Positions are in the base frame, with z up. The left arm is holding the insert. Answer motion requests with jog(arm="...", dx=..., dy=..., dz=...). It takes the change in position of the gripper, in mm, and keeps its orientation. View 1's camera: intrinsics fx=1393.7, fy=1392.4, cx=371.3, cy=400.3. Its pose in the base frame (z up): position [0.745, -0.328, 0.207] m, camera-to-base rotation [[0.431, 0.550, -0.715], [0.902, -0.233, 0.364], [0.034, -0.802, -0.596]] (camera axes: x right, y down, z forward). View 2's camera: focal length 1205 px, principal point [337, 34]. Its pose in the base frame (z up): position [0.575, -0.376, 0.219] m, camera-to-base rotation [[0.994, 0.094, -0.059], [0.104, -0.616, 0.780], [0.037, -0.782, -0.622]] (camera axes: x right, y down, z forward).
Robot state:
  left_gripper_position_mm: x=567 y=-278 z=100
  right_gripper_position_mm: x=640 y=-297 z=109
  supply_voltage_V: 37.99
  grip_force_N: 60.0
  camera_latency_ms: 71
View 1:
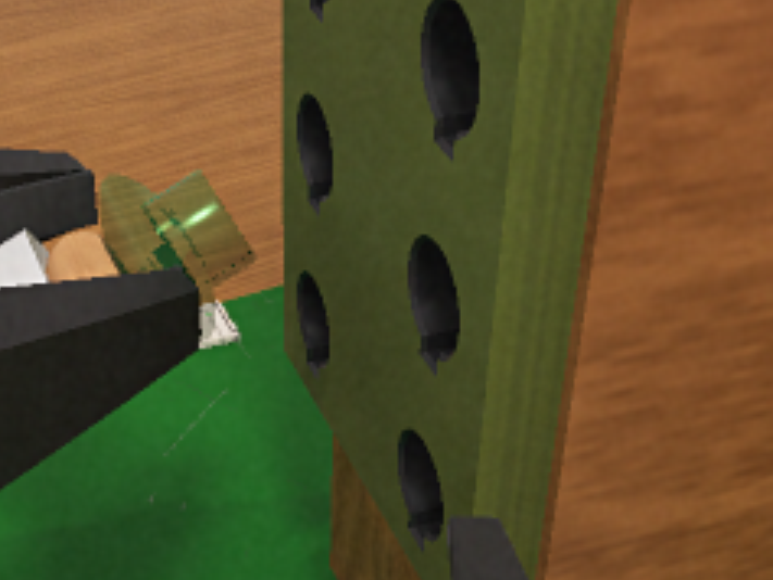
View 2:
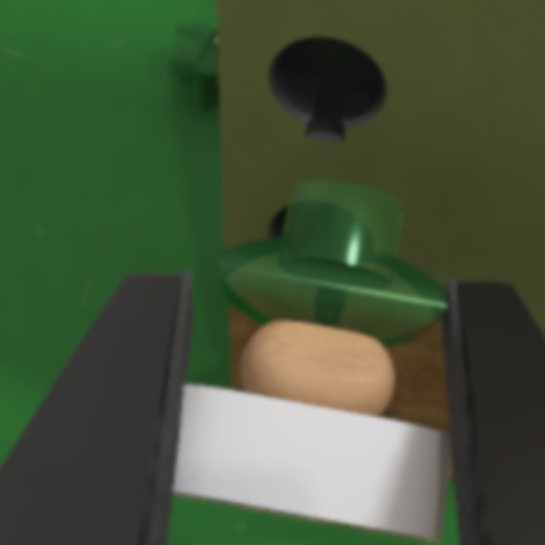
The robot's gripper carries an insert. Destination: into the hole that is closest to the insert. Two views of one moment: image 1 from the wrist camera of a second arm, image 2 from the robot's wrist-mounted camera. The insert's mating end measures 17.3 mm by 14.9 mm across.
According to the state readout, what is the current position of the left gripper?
x=567 y=-278 z=100

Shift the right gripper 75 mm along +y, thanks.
jog(arm="right", dx=0, dy=75, dz=0)

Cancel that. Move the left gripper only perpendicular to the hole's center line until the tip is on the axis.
jog(arm="left", dx=-6, dy=0, dz=5)
